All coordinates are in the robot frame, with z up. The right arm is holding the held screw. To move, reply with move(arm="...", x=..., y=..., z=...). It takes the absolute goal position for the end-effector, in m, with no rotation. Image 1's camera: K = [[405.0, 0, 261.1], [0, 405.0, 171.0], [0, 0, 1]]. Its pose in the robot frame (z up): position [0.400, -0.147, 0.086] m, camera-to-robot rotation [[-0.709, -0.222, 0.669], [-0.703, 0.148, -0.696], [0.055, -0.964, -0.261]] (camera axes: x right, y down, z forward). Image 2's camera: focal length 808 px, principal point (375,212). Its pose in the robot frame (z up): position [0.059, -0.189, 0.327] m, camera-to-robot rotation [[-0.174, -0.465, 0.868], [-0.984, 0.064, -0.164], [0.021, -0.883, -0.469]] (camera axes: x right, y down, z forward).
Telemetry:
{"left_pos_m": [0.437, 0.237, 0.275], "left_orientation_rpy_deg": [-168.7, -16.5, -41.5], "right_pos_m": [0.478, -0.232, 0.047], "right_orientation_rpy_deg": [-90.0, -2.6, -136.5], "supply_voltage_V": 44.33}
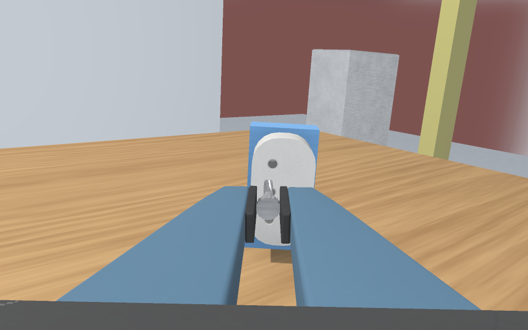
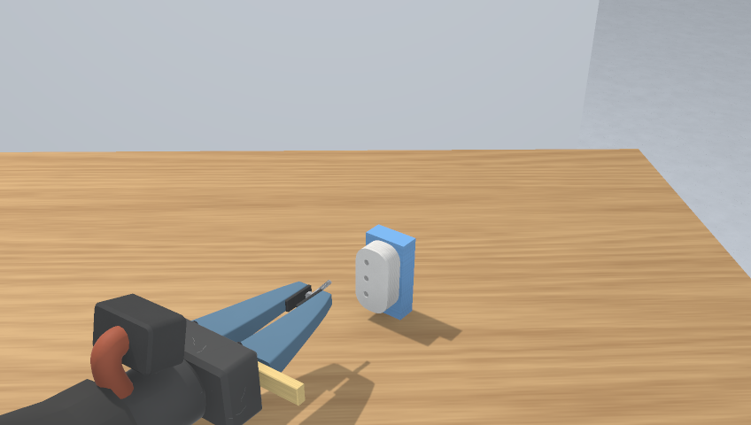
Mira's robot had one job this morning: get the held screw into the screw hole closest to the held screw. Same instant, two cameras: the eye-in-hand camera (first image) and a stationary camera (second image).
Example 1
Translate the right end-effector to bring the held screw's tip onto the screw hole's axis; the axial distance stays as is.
move(arm="right", x=0.477, y=-0.233, z=0.044)

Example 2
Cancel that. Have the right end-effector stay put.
move(arm="right", x=0.478, y=-0.232, z=0.047)
